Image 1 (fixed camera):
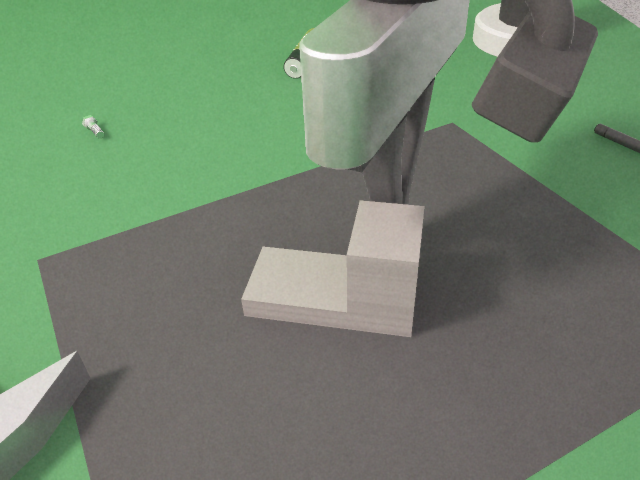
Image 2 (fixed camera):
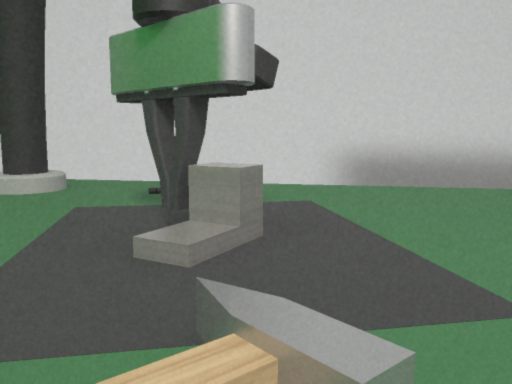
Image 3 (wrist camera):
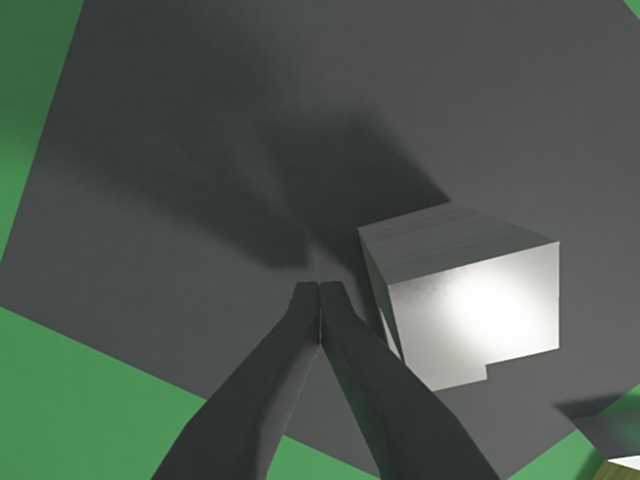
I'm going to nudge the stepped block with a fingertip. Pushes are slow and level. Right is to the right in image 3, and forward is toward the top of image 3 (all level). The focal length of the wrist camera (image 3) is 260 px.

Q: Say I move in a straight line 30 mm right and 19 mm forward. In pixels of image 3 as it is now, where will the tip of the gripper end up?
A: [402, 252]

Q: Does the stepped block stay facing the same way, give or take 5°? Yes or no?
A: No
